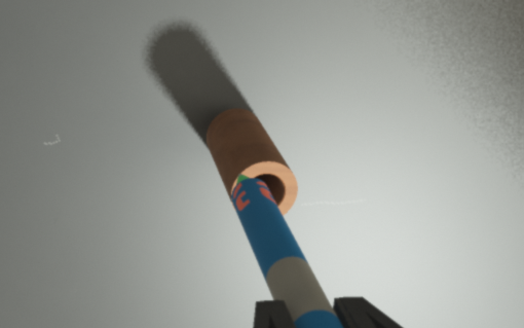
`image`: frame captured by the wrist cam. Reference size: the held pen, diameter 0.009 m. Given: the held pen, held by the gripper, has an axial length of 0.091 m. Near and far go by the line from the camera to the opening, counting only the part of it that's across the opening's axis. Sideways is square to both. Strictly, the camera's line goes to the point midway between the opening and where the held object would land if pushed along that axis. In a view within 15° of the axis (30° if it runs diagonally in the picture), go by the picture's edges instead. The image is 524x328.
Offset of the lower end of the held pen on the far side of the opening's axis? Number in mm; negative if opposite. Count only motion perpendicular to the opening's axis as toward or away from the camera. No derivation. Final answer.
-14.9
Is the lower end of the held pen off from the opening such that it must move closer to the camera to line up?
no
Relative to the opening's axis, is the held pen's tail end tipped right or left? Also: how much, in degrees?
0°
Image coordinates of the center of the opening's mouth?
(264, 193)
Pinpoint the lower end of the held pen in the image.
(240, 175)
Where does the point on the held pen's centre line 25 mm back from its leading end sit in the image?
(260, 216)
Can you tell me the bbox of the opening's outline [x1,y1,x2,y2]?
[244, 174, 284, 211]
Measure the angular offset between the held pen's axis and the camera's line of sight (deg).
25
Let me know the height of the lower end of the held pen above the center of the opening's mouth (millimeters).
14.2
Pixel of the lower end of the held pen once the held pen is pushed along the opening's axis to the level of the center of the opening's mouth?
(230, 155)
